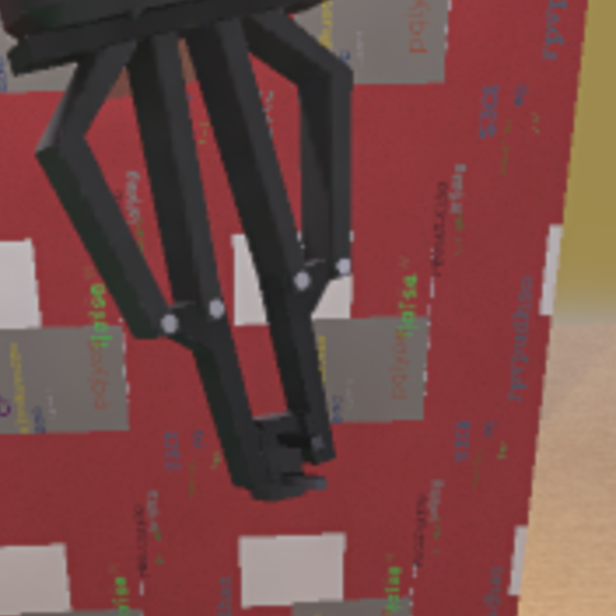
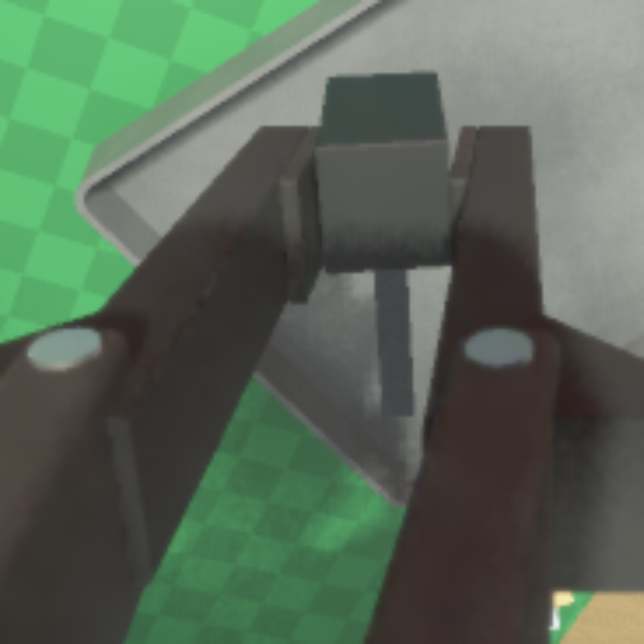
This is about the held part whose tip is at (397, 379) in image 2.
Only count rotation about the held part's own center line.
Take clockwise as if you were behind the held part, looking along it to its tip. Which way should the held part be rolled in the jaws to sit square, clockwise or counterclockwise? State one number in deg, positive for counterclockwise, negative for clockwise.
-9
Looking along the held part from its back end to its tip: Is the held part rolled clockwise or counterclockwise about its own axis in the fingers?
Counterclockwise
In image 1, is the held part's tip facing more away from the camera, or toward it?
Toward
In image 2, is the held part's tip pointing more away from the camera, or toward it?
Away
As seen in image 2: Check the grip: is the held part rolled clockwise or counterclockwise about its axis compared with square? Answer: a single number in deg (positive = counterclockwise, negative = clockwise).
9
